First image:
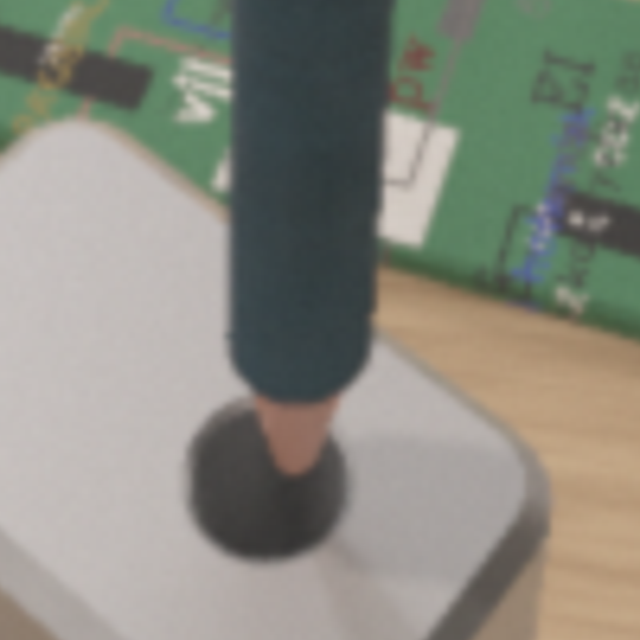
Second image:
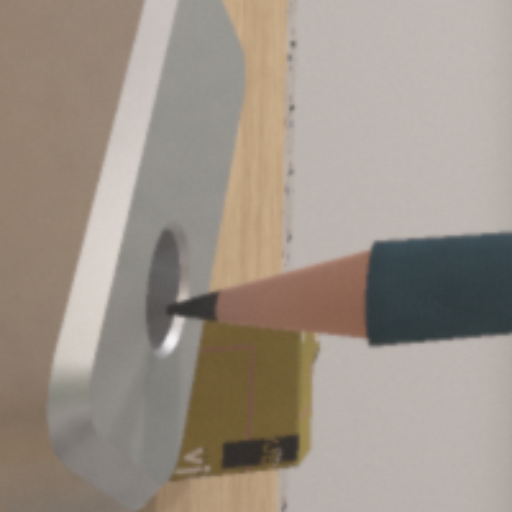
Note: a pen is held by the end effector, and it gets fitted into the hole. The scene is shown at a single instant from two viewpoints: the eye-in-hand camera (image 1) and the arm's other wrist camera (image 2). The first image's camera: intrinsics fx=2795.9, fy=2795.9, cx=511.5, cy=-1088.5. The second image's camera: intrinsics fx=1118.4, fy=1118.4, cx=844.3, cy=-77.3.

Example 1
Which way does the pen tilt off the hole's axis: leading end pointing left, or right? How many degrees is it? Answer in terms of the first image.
0 deg
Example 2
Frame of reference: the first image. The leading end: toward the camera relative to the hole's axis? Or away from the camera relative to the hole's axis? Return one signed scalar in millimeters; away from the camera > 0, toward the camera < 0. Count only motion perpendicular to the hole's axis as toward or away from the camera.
-0.7
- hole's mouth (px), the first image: x=269, y=476
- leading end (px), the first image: x=294, y=488
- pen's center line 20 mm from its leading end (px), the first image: x=303, y=259
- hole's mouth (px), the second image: x=169, y=288
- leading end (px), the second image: x=168, y=309
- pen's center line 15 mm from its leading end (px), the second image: x=392, y=291
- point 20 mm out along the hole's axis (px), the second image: x=460, y=266
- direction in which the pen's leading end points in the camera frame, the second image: [-0.97, 0.00, -0.25]
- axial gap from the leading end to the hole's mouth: 0.1 mm
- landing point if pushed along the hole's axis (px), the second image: x=165, y=310
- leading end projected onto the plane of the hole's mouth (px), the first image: x=294, y=490
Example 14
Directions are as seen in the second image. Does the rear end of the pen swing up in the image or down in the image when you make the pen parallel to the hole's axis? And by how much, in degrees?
0 deg
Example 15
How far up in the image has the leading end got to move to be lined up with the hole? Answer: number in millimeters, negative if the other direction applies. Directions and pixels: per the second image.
1.5
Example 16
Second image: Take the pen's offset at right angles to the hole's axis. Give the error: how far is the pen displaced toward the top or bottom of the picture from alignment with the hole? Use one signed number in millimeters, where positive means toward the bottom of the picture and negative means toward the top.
+1.5 mm
